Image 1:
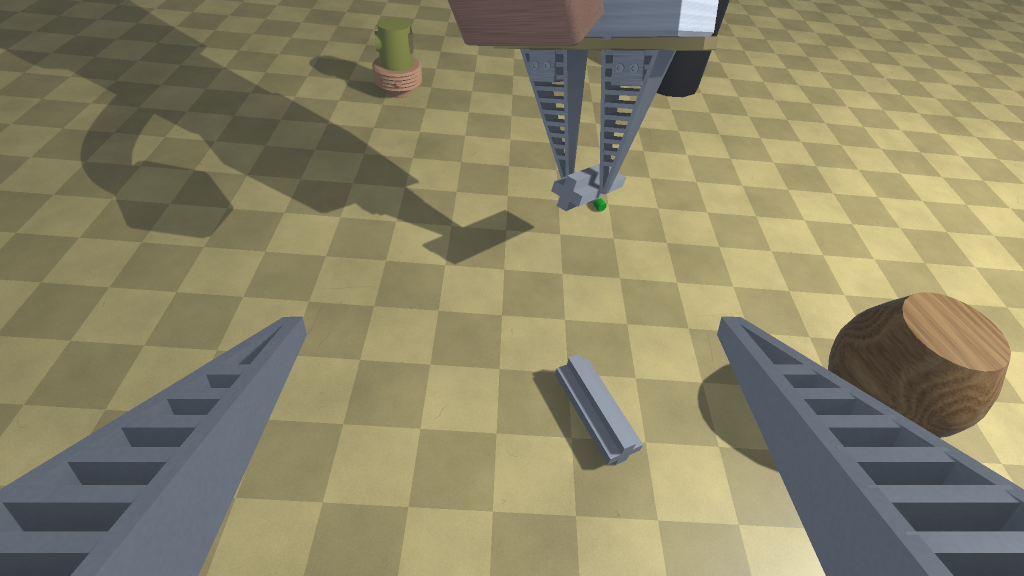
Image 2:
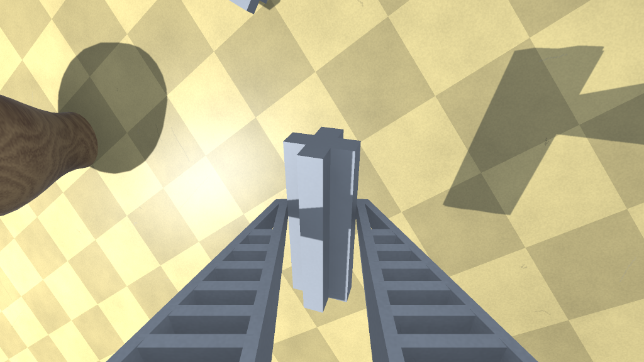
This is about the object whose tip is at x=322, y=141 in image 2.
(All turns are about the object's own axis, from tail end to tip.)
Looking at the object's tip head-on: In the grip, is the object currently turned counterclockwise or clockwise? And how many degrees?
Clockwise, 18°
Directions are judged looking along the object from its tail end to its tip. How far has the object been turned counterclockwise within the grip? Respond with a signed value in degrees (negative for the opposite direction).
18
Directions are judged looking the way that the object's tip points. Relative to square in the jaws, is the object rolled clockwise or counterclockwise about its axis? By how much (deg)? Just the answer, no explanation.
Counterclockwise, 18°
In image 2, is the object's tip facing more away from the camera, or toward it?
Toward
